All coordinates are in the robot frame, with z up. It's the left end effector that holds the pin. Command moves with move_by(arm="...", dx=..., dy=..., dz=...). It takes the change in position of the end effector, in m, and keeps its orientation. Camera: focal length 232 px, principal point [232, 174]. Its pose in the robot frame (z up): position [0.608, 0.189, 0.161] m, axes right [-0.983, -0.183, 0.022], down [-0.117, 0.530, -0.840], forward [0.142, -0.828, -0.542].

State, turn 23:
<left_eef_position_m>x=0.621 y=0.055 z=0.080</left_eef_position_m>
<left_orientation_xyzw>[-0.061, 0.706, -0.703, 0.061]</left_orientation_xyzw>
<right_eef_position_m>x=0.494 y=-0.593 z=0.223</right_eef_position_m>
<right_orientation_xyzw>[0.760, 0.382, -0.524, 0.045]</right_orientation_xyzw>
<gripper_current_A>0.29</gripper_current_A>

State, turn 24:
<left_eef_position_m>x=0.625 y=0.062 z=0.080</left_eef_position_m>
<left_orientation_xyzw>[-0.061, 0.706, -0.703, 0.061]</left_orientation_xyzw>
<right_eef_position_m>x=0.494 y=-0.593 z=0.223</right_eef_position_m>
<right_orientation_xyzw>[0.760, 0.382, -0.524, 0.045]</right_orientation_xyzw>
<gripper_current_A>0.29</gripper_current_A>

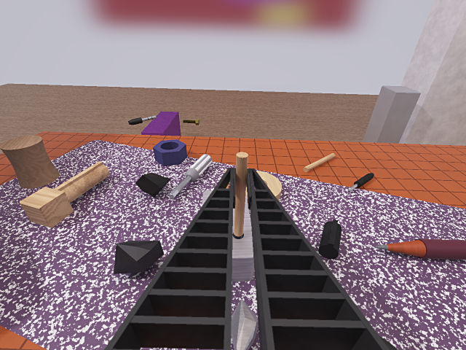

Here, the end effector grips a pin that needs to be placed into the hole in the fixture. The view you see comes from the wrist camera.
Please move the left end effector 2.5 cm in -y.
move_by(arm="left", dx=0.000, dy=-0.025, dz=0.000)
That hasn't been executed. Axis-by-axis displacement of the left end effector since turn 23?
x=0.004 y=0.007 z=0.000
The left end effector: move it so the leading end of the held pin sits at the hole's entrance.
move_by(arm="left", dx=0.000, dy=0.000, dz=-0.002)
